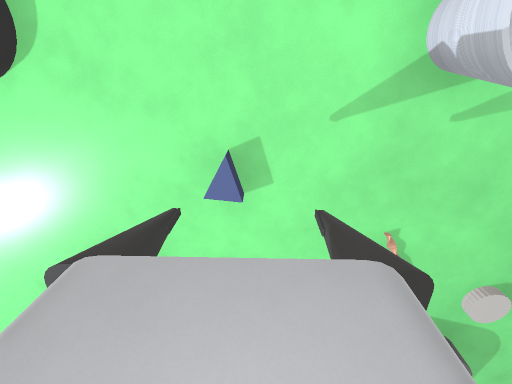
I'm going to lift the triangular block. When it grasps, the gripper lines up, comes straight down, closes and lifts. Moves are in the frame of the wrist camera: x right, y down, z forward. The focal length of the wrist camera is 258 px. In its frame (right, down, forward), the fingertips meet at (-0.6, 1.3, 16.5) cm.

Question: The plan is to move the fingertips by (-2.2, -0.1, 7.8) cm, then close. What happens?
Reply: The fingers miss it, and close on air.

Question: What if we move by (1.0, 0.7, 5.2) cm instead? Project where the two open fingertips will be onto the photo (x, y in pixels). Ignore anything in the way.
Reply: (210, 214) and (312, 215)

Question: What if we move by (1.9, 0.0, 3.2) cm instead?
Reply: (217, 208) and (330, 209)

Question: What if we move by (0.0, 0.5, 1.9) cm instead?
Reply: (188, 216) and (308, 218)
